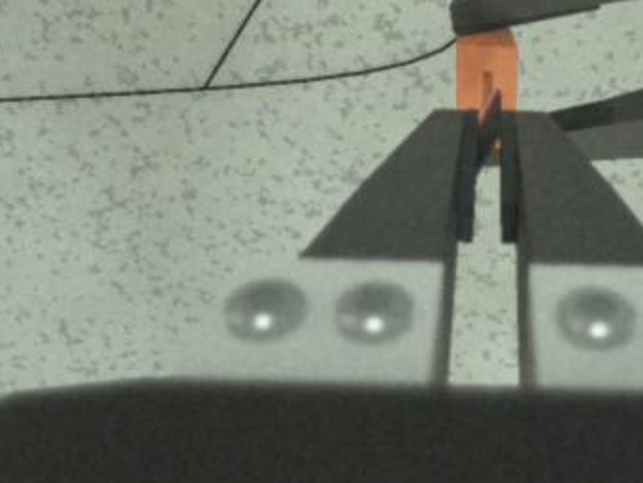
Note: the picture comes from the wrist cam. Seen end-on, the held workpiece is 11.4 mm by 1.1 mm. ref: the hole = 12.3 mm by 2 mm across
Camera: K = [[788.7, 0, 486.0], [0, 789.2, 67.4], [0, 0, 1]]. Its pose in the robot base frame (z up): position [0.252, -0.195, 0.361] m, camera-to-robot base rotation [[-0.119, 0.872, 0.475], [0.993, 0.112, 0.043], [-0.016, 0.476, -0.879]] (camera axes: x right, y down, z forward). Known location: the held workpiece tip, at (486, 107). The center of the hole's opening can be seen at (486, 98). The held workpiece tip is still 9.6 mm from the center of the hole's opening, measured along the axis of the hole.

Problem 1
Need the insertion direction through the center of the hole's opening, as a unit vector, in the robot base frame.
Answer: [0.26, -0.01, -0.96]
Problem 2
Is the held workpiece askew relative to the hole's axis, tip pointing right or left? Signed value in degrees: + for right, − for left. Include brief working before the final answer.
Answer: Tip at (486, 107)
30 mm back along its center line: (485, 147)
If it were straight, that would be at (491, 154)
The difference has a component of 5.4 px left
At about 5.56 px/mm, that's 5.4 / 5.56 = 1.0 mm
Its tail end leans asin(1.0 / 30) = 2° that way, so its tip points right
Answer: 2
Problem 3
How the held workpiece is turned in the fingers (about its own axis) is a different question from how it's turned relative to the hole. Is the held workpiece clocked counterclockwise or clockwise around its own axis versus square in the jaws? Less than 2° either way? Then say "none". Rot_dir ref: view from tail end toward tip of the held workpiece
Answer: Clockwise
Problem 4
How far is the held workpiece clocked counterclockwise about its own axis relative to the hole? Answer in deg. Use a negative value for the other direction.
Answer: -28
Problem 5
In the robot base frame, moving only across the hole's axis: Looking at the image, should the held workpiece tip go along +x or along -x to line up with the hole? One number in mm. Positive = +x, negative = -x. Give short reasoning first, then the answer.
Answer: Move right ≈ 0.2 mm, along [-0.20, 0.98, -0.07]
Move to the far side ≈ 0.6 mm, along [0.94, 0.21, 0.25]
x: 0.2 × -0.2 + 0.6 × 0.94 = 0.5 mm
Answer: 0.5
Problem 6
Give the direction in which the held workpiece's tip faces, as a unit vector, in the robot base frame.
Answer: [0.30, 0.03, -0.95]
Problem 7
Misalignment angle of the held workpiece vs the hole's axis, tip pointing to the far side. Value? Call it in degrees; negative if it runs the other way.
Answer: 3
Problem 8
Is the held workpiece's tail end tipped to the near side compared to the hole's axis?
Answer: Yes
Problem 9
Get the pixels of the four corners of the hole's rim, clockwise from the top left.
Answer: (482, 72), (491, 72), (490, 123), (481, 123)
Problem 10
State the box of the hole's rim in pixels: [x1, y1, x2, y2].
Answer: [481, 72, 491, 123]
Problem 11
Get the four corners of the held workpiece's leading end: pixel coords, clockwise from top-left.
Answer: (497, 83), (501, 86), (476, 131), (471, 128)
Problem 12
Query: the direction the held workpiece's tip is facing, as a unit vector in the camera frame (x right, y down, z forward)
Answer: [0.01, -0.19, 0.98]
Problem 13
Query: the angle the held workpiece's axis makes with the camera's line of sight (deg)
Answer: 14°
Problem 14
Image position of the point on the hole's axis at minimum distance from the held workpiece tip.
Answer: (487, 110)
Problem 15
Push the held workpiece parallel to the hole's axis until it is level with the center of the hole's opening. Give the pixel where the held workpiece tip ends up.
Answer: (485, 95)
